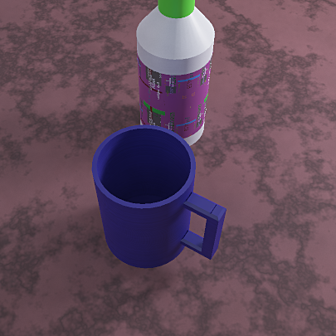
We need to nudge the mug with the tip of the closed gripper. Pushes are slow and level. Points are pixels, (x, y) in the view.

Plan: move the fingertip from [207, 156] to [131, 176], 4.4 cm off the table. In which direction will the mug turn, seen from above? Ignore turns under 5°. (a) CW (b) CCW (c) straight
b
